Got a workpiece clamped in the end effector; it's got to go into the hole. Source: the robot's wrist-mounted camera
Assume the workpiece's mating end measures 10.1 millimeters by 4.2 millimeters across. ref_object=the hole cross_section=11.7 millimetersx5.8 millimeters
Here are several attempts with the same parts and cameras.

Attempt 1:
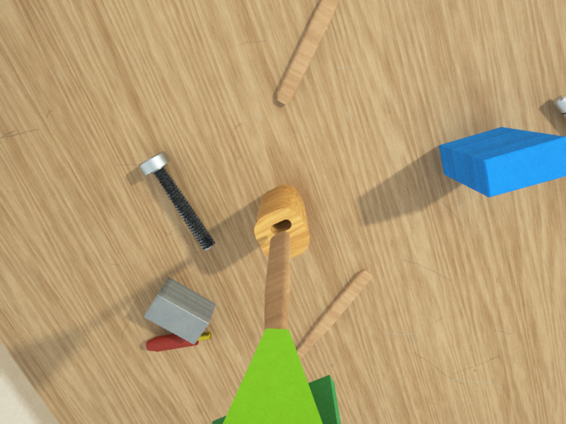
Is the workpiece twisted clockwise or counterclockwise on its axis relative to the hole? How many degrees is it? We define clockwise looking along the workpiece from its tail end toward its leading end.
Counterclockwise, 1°
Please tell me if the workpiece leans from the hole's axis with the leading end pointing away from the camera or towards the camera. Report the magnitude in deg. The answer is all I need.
0°
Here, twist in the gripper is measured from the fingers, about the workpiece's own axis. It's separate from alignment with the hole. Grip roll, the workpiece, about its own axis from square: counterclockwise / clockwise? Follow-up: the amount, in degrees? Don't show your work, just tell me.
Counterclockwise, 29°
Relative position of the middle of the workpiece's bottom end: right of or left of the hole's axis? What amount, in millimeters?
0 mm

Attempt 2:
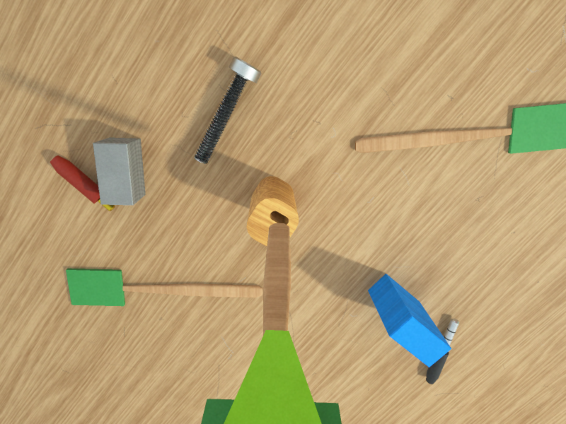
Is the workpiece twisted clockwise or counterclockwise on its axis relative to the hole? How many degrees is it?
Counterclockwise, 30°
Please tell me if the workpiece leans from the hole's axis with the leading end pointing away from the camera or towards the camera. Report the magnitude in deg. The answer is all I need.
Towards, 2°
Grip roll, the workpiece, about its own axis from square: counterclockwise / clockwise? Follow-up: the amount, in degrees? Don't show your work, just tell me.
0°
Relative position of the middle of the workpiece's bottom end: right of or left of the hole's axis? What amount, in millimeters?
0 mm

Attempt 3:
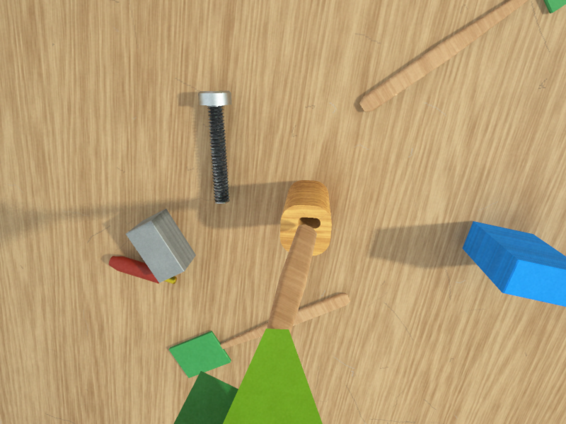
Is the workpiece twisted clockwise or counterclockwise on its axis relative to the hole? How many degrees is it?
Clockwise, 22°
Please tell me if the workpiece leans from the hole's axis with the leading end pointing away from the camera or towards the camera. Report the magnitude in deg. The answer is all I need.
Towards, 2°
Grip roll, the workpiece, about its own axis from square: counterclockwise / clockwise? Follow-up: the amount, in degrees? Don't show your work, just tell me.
Clockwise, 22°
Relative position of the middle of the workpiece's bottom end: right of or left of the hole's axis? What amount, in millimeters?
0 mm

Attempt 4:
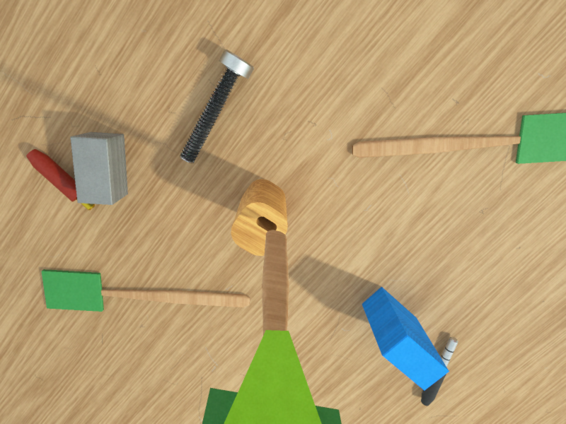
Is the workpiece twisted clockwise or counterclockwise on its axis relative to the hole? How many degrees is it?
Counterclockwise, 21°
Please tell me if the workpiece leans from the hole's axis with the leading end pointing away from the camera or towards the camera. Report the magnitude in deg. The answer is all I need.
0°
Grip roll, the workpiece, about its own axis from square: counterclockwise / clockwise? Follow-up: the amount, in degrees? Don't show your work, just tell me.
Clockwise, 11°
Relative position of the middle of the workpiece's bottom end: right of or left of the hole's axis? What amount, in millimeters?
Right, 5 mm

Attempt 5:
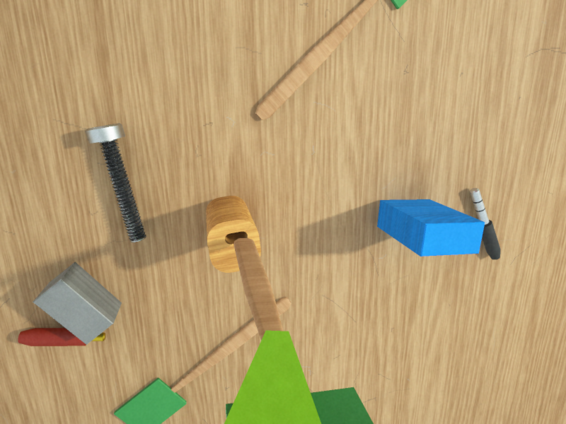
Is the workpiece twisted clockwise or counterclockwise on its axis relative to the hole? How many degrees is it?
Clockwise, 9°
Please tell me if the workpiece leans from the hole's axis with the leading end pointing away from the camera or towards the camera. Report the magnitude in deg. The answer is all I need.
0°
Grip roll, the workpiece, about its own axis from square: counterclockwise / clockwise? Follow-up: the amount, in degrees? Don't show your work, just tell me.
0°
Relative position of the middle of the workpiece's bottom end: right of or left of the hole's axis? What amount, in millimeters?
Right, 3 mm

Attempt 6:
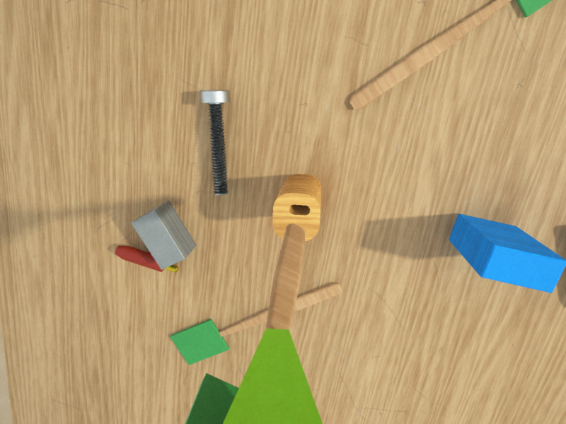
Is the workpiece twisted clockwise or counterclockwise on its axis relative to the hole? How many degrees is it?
Clockwise, 24°
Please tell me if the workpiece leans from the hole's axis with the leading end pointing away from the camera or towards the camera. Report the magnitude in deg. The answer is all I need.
Towards, 3°
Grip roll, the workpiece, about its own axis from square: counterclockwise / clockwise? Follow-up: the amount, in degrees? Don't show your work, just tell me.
Clockwise, 24°

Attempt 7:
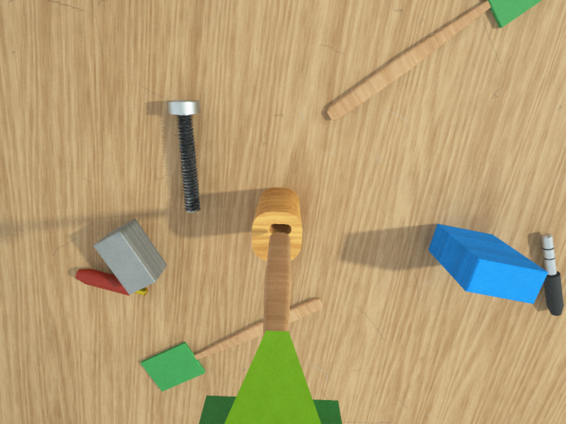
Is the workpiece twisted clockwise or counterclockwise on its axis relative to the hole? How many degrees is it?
0°
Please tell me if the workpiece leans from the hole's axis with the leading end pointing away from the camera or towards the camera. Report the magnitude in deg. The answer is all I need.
0°
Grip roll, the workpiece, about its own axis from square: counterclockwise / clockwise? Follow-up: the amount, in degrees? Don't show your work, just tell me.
0°
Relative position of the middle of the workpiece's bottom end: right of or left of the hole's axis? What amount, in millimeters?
0 mm

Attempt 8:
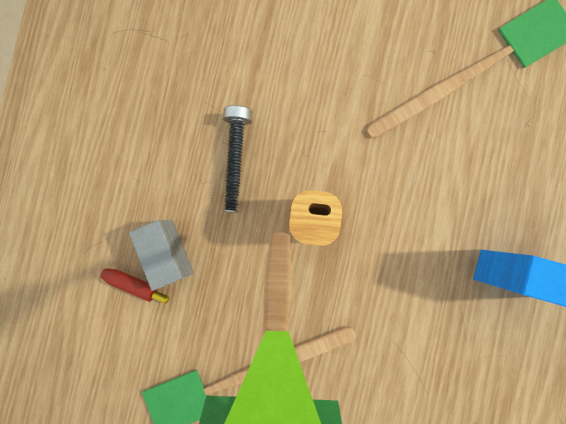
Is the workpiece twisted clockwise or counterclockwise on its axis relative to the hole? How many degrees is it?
Counterclockwise, 4°
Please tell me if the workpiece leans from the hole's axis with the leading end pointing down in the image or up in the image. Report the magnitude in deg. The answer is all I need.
Up, 21°
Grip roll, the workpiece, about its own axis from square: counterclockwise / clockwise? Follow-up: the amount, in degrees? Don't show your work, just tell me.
0°
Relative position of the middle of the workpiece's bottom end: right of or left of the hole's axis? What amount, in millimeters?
Left, 20 mm
